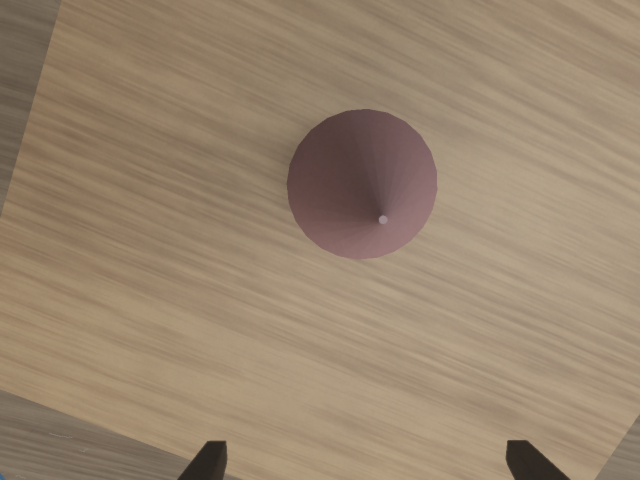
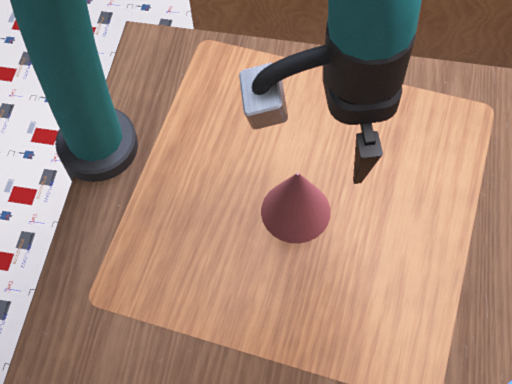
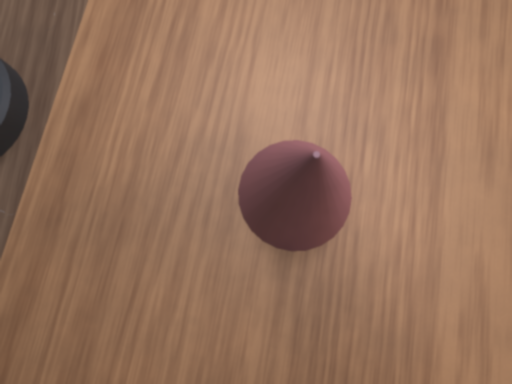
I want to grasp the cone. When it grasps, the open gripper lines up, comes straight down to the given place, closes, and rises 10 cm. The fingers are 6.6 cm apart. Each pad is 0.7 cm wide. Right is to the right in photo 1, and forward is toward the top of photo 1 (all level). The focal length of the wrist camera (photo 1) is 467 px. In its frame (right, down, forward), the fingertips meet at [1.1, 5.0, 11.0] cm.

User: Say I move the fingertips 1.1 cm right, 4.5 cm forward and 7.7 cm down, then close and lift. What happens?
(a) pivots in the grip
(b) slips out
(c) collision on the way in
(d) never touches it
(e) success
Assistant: e
